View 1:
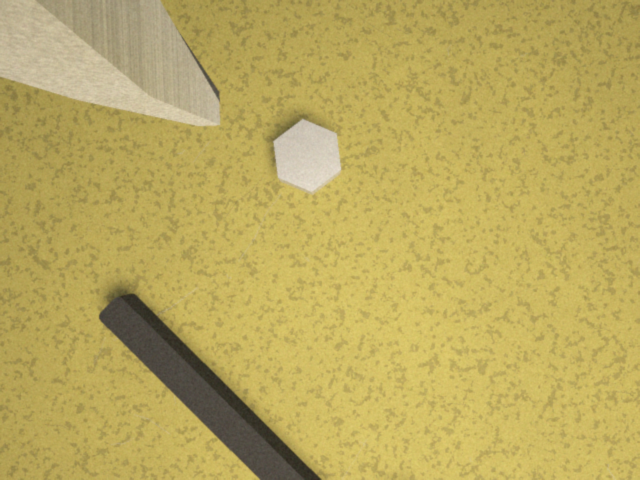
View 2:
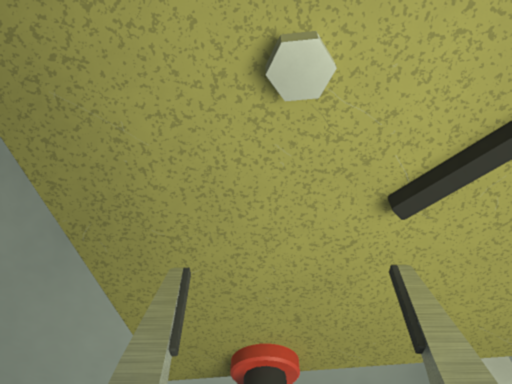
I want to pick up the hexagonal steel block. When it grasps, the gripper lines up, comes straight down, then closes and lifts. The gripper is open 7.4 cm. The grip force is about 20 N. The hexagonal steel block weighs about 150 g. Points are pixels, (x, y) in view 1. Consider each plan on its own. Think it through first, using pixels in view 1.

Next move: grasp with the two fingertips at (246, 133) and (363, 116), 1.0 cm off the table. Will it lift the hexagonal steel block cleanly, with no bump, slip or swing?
Way in: clear.
The fingers overlap it by 0.5 cm from their tips.
They only catch its edge, so the first finger pushes it aside.
Answer: No

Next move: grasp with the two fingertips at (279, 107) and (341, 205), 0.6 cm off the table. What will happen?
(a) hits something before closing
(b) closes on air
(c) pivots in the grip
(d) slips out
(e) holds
Way in: clear.
The fingers overlap it by 0.8 cm from their tips.
Width at the pads: 3.8 cm
Once gripped, the pads press on it about 5° from head-on.
Weight: about 150 g
Center of mass: (307, 158), 0.2 cm horizontally from the middle of where it's gripped
The pads can hold that.
Answer: e

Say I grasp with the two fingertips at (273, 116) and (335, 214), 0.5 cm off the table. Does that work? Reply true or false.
Way in: clear.
The fingers overlap it by 1.0 cm from their tips.
Width at the pads: 3.8 cm
Once gripped, the pads press on it about 5° from head-on.
Weight: about 150 g
Center of mass: (307, 158), 0.4 cm horizontally from the middle of where it's gripped
The pads can hold that.
Answer: true
